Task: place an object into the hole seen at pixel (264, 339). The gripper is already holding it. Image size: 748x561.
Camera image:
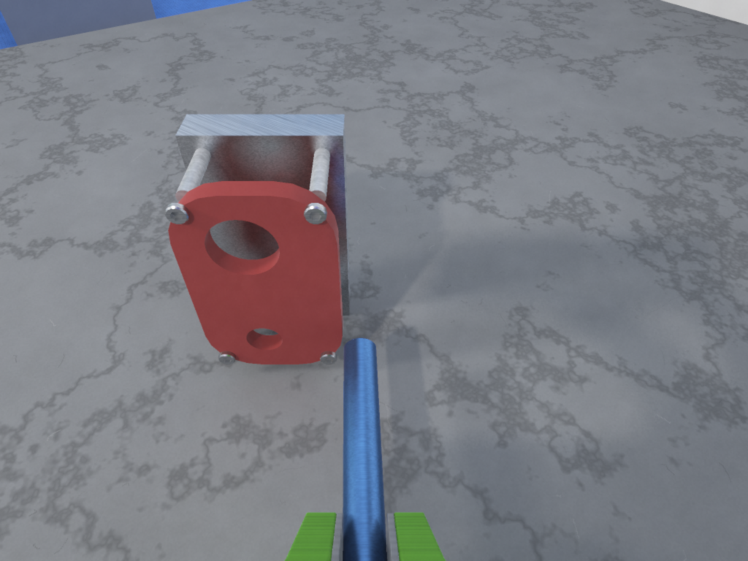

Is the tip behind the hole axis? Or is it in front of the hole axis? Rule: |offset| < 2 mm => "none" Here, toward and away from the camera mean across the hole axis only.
in front
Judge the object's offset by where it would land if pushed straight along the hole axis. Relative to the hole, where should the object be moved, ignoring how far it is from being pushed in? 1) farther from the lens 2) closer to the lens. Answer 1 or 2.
1
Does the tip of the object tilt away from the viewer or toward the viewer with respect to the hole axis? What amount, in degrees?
away, 1°
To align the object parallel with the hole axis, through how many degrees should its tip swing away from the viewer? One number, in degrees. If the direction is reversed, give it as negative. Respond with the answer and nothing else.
-1
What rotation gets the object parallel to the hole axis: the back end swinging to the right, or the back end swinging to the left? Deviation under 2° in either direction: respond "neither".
neither
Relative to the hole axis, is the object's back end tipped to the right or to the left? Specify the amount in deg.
right, 1°
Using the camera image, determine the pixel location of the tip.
(359, 346)
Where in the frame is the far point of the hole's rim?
(264, 349)
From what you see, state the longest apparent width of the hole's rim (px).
36 px
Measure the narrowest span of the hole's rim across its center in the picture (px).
21 px
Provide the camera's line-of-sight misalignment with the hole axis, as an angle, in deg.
54°
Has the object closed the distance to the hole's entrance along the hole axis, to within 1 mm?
no
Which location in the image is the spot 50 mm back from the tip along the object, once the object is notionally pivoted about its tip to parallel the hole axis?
(358, 498)
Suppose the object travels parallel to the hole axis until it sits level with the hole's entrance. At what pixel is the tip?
(360, 329)
